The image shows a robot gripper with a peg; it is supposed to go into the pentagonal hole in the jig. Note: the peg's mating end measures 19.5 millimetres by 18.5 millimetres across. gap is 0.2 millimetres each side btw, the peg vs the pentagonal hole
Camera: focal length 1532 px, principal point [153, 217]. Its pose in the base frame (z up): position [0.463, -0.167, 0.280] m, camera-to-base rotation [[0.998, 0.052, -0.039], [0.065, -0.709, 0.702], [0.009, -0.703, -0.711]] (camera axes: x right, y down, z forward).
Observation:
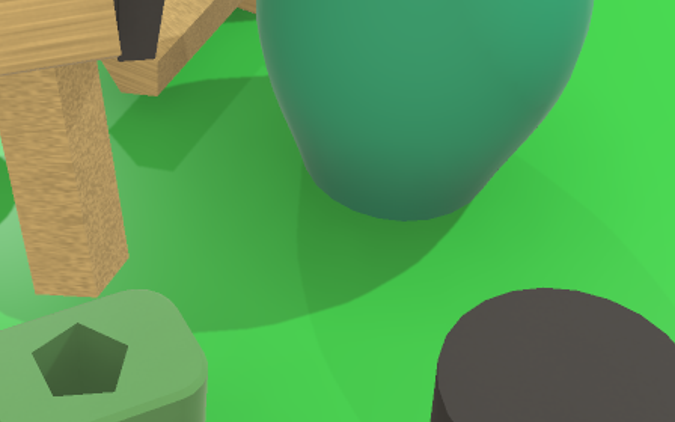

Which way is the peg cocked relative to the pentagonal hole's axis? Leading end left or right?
Right
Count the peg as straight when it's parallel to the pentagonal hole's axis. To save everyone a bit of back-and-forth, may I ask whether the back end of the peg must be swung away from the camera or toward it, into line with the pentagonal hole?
Toward
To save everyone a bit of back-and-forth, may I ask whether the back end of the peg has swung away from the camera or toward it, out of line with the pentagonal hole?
Away
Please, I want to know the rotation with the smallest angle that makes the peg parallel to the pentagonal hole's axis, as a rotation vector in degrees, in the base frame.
[5, 7, 0]
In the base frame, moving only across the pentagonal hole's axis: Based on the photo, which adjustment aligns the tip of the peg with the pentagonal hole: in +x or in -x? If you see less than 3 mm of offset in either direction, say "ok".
ok
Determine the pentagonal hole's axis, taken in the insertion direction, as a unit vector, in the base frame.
[0.00, 0.00, -1.00]
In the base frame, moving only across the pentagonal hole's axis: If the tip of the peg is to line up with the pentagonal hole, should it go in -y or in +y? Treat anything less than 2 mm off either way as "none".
none
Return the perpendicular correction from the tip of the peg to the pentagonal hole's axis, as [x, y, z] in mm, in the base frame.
[0.4, -1.2, 0.0]
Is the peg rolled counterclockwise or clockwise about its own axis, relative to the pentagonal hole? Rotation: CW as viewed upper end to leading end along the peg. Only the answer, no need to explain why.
Clockwise
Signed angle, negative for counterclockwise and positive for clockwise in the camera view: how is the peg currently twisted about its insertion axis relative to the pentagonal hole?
17°
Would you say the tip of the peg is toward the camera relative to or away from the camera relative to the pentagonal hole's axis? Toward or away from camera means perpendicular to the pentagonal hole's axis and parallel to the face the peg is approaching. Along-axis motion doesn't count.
Away
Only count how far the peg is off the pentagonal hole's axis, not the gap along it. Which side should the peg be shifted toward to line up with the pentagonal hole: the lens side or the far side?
the lens side
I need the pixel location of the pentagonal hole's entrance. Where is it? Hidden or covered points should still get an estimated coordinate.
[81, 361]
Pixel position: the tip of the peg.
[76, 266]
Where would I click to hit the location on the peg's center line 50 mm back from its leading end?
[34, 48]
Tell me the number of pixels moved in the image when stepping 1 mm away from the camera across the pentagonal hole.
3.8
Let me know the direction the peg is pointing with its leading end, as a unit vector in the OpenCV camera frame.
[0.11, 0.76, 0.64]
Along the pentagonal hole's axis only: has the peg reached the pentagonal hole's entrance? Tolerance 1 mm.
No
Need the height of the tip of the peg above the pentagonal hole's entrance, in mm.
27.1 mm
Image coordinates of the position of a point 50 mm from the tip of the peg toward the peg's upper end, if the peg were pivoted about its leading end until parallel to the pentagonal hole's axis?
[68, 63]
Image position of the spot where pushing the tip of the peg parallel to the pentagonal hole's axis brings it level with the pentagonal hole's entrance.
[79, 356]
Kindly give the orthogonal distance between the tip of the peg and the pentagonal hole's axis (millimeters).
1.3 mm
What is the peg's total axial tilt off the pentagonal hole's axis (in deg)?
9°
